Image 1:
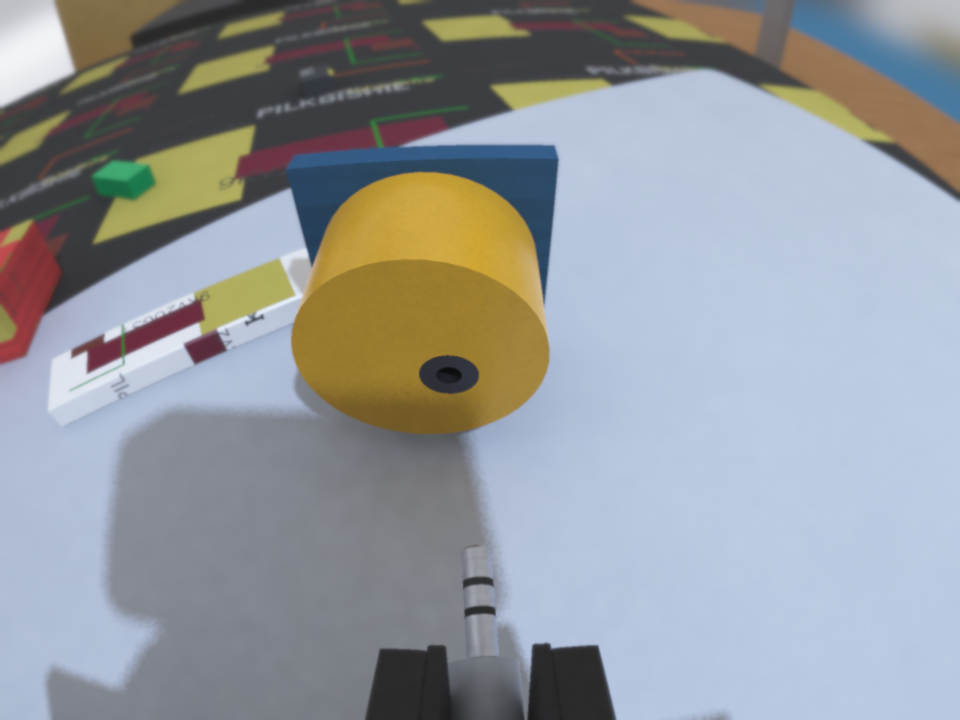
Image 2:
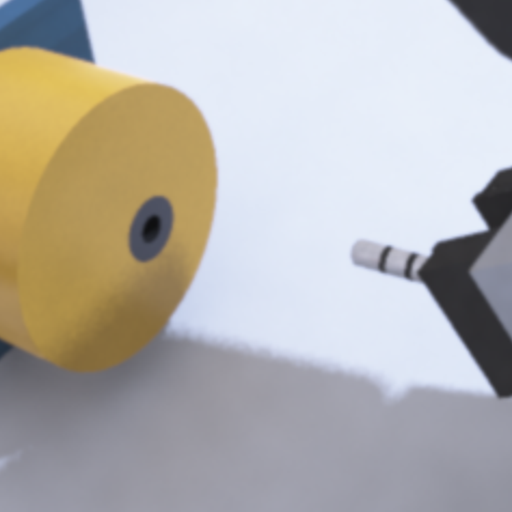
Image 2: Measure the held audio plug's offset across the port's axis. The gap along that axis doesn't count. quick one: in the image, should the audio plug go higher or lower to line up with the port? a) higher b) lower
b
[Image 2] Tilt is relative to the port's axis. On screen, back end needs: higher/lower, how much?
Lower, 3.4°
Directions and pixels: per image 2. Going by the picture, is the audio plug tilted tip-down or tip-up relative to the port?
tip-down
